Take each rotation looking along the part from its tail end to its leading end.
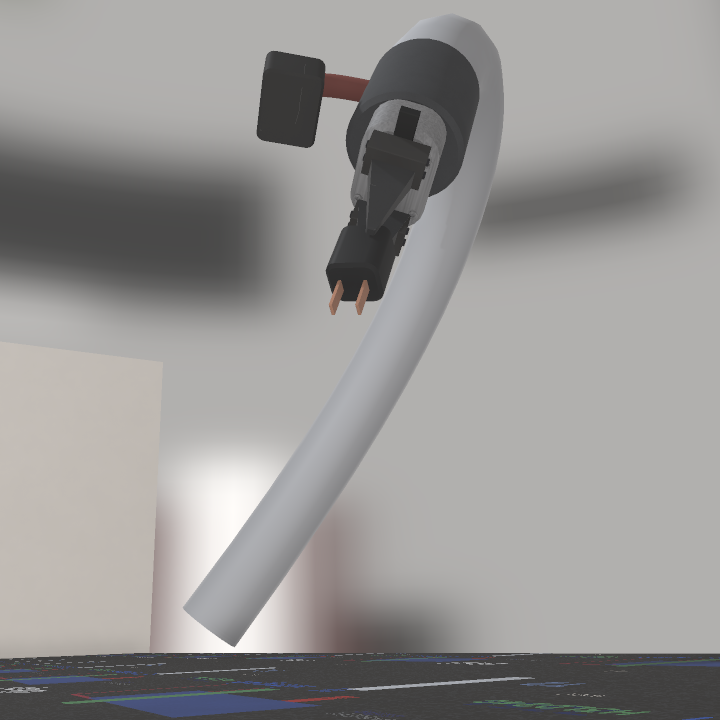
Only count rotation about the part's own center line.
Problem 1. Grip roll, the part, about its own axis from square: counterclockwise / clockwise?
Clockwise
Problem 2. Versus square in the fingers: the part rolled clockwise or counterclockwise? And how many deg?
Clockwise, 23.0°
